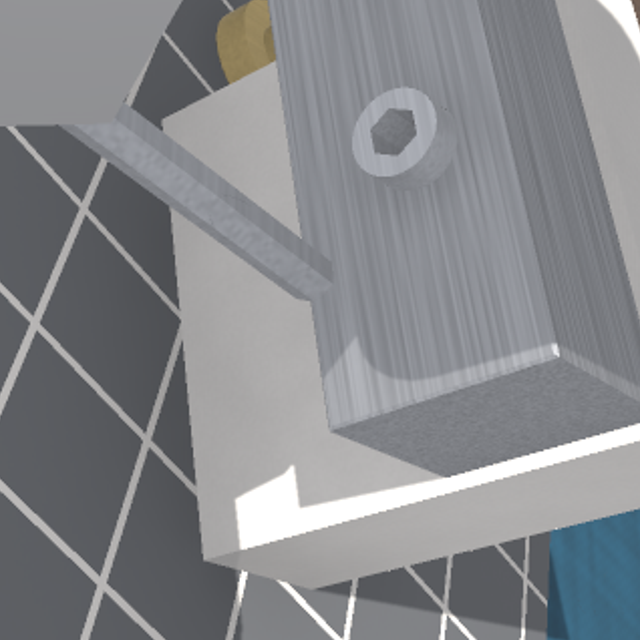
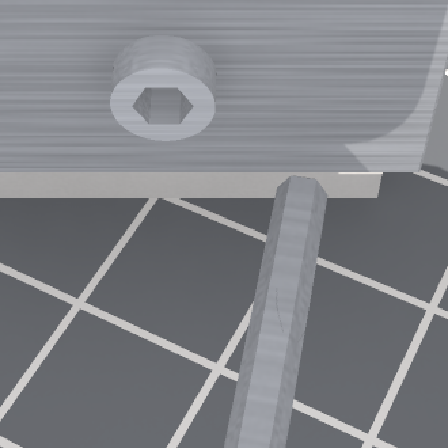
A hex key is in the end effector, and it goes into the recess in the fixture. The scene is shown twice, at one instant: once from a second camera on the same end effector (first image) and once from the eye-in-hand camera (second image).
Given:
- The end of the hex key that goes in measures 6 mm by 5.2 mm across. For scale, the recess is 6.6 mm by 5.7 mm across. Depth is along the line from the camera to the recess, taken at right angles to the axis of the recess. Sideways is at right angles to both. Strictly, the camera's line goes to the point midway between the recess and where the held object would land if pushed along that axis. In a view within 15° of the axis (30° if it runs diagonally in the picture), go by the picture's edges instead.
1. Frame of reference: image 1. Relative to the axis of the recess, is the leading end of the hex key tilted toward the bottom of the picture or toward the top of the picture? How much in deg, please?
Down, 7 degrees
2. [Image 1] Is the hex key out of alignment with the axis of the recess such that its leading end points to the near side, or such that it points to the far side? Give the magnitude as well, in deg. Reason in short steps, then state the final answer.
If it were straight, the hex key would be seen about 39° from end-on
It's seen about 47° from end-on
Its rear end leans 47 - 39 = 8° to the far side, so its leading end points to the near side
Final answer: Near side, 8 degrees
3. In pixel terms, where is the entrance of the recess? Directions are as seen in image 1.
(393, 131)
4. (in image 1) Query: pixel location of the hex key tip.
(316, 282)
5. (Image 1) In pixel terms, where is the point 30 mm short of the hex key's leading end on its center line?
(145, 154)
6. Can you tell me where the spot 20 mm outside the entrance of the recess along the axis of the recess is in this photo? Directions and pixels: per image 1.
(294, 65)
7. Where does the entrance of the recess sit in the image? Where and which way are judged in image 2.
(162, 106)
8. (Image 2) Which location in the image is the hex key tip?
(302, 189)
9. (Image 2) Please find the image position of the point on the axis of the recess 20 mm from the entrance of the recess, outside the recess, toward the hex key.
(154, 261)
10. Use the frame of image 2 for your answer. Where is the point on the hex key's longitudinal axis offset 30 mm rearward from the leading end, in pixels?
(259, 423)
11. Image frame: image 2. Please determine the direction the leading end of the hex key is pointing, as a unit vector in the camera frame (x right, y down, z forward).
[0.19, -0.82, 0.54]
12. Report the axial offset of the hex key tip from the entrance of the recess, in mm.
1.6 mm
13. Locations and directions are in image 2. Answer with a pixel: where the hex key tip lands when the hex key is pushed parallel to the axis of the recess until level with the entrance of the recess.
(302, 178)
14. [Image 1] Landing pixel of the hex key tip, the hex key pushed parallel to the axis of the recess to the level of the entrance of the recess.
(323, 286)
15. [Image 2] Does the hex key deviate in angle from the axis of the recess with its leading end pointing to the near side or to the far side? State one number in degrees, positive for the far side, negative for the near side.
-1
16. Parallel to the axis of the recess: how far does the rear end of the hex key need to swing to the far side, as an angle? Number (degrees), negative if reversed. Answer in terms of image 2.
-1
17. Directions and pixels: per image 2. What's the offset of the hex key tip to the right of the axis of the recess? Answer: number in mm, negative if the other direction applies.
15.6
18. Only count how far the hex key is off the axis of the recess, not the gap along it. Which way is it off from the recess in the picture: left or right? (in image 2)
Right
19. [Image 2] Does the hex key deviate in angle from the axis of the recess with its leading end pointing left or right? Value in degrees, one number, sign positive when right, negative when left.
11
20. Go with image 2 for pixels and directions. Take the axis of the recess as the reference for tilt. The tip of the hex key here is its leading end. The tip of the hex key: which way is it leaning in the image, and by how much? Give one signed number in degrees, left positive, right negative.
-11°
